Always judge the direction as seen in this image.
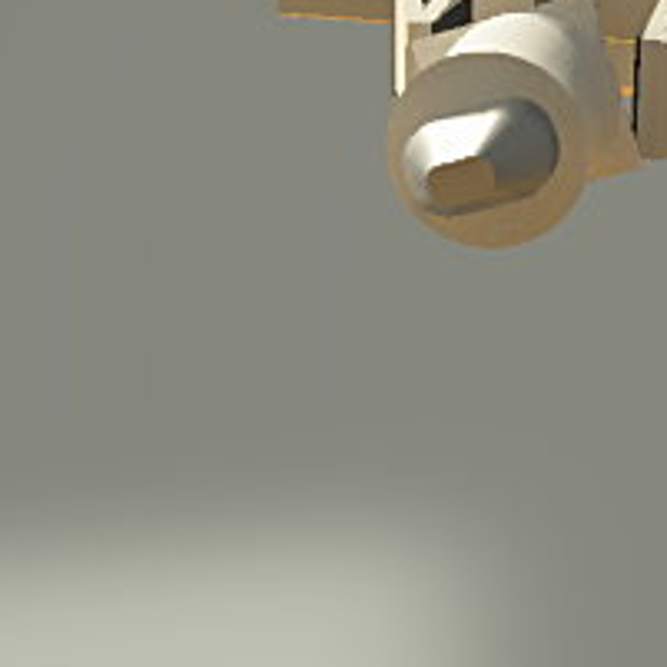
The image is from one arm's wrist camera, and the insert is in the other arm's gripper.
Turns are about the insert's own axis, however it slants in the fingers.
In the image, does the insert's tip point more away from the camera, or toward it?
Toward
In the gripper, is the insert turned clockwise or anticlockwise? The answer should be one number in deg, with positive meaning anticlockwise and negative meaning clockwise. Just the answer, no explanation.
20
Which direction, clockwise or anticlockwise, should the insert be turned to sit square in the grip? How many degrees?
Clockwise, 20°
